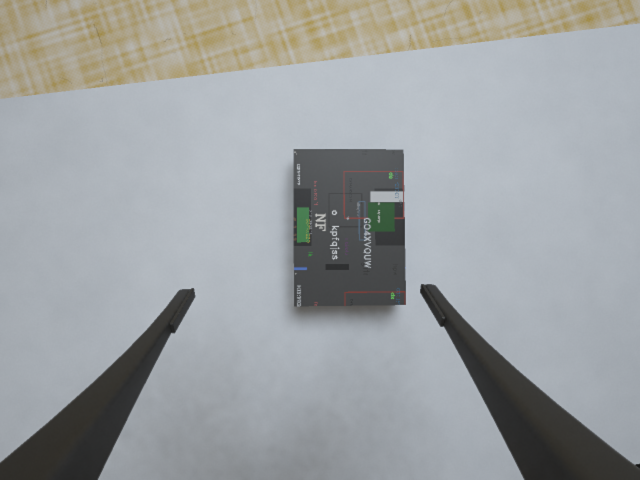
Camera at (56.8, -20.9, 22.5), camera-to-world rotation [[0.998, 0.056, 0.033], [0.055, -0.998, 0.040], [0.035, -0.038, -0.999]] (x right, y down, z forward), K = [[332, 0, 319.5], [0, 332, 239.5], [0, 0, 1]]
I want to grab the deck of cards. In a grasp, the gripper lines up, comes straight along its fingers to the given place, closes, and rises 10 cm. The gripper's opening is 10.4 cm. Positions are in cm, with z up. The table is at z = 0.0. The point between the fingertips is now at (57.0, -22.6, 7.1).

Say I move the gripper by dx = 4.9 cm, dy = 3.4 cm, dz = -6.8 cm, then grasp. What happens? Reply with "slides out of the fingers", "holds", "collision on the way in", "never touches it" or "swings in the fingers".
collision on the way in
